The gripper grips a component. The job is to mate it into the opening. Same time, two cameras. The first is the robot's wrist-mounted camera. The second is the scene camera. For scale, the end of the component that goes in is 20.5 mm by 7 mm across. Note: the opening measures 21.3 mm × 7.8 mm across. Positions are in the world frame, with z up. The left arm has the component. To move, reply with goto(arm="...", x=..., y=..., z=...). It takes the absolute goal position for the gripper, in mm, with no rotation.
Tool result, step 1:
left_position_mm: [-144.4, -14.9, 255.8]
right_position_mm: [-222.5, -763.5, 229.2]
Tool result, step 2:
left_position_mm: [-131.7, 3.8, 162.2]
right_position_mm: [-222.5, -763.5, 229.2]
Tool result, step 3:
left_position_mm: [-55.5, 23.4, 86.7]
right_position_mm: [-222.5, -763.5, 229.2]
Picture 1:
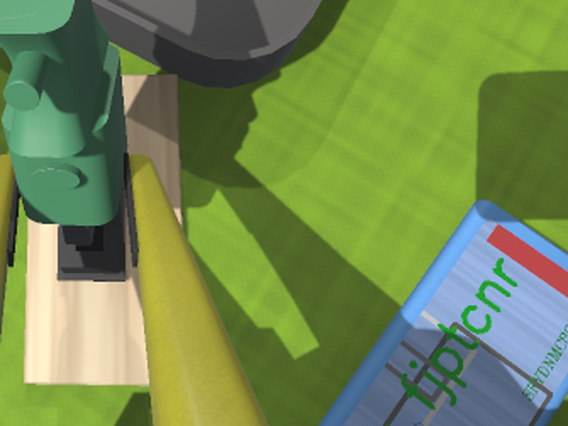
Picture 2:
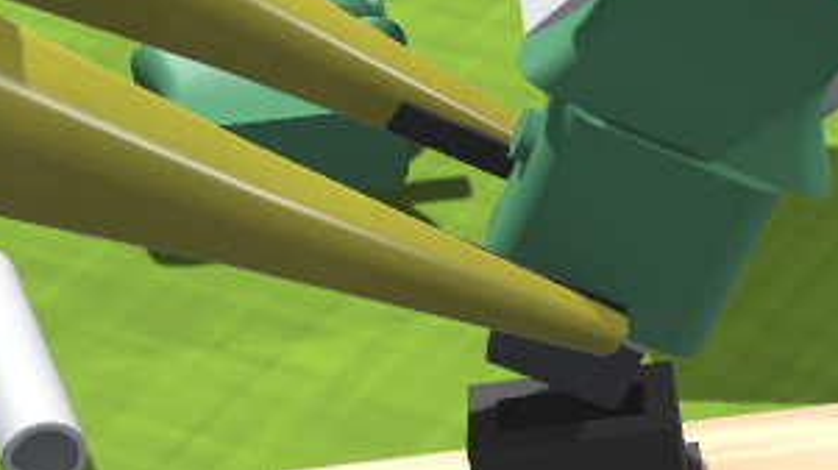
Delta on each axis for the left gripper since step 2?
[76.2, 19.6, -75.5]
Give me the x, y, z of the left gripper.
[-55.5, 23.4, 86.7]
